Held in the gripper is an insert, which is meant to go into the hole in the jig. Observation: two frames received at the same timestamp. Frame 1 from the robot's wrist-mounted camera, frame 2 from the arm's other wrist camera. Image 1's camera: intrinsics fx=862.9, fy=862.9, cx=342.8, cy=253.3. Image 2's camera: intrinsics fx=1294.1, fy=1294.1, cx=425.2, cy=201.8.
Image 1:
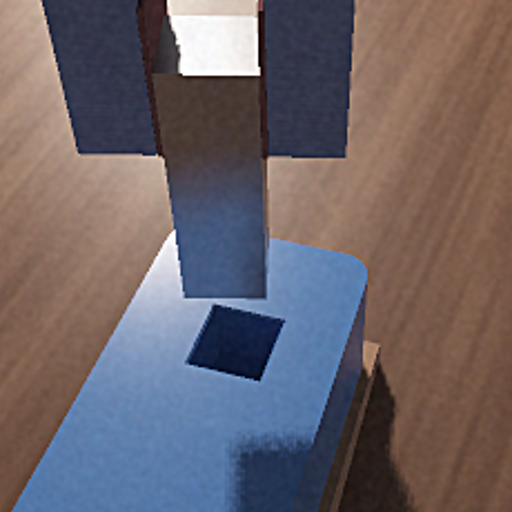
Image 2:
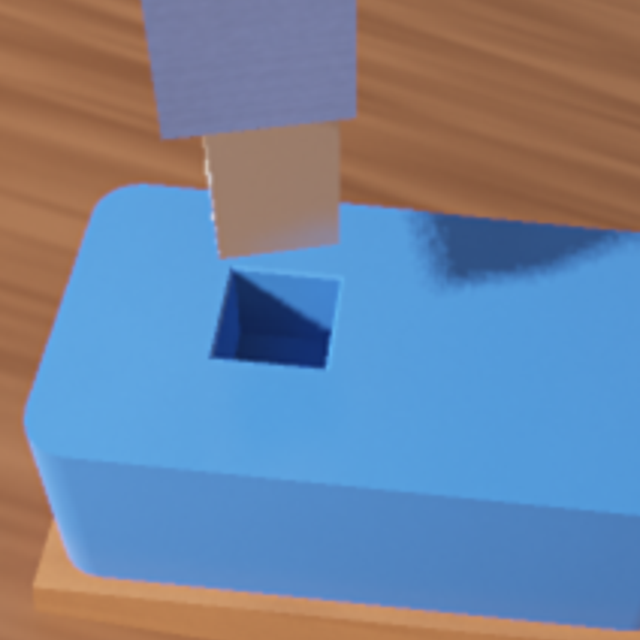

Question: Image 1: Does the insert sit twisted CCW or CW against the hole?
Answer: It sits twisted 16.7° CCW.

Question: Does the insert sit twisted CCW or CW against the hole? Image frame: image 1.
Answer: It sits twisted 16.7° CCW.
